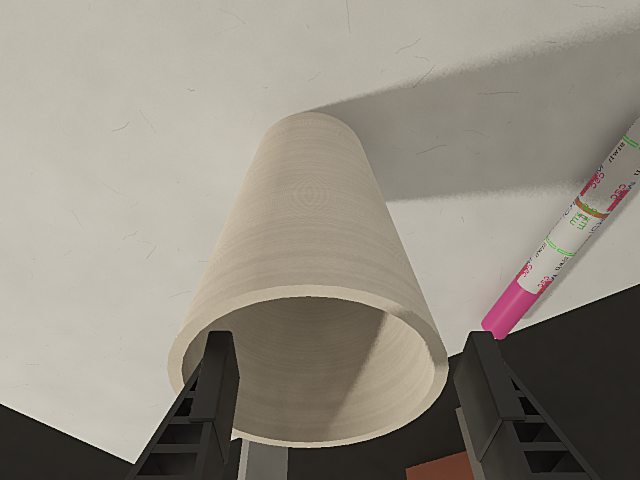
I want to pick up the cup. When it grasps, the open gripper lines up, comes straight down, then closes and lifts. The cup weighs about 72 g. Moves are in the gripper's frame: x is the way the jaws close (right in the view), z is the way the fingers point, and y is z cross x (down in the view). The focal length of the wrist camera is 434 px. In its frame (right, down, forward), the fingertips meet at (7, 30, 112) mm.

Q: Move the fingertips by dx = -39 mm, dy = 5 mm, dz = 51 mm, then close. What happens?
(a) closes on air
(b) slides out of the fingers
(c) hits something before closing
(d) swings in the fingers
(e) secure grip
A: e
